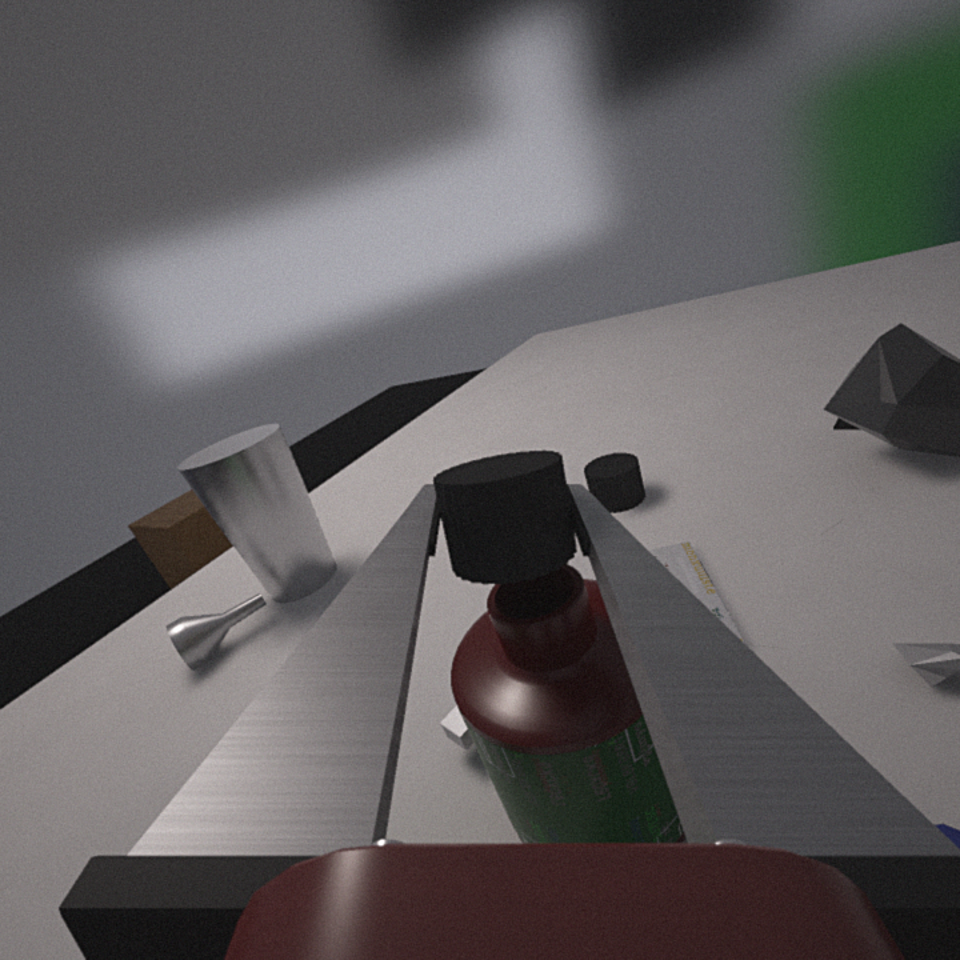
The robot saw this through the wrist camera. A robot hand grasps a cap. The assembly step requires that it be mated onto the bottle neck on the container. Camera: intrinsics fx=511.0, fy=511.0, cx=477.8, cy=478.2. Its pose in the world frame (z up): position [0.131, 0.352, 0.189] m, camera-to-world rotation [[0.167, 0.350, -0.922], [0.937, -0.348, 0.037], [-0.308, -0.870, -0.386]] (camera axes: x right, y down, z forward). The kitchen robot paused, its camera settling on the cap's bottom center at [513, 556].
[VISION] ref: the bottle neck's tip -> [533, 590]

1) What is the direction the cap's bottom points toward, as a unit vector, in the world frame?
[0.18, -0.15, -0.97]
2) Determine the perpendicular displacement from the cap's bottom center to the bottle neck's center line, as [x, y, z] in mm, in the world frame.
[0.1, 2.5, 0.0]
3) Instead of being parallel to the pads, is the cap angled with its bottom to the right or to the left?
right
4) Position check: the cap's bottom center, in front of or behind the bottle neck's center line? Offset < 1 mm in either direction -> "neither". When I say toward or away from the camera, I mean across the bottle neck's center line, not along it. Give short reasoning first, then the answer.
Bottom at [513, 556], bottle neck at [533, 590]
Gap along the axis ≈ 14.2 mm
Pushed straight on, it lands at [526, 592]
Its miss has a component of 0.1 px toward the viewer
Scale that way ≈ 1.93 px/mm
Offset = 0.1 / 1.93 = 0.1 mm
=> neither
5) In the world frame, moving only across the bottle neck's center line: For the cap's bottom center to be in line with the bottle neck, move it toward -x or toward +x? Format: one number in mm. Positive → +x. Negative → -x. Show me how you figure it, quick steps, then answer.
Move to the right ≈ 2.5 mm, along [0.07, 1.00, 0.00]
Move away from the viewer ≈ 0.1 mm, along [-1.00, 0.07, 0.00]
x: 2.5 × 0.07 + 0.1 × -1.0 = 0.1 mm
=> 0.1
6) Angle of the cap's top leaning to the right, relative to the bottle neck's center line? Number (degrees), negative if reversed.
8
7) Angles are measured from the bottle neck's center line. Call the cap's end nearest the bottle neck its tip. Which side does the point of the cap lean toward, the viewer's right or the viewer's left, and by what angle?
The viewer's left, 8°
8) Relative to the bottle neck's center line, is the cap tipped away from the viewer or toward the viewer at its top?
away
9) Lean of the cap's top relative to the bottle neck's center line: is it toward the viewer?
no
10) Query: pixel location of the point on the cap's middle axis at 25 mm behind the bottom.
[499, 478]
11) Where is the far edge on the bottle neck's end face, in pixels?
[524, 564]
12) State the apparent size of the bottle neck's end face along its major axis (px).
97 px
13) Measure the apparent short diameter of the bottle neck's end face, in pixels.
59 px
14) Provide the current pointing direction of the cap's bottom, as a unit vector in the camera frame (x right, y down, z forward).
[0.19, 0.96, 0.21]
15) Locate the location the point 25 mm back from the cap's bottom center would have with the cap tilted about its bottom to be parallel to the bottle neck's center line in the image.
[489, 485]
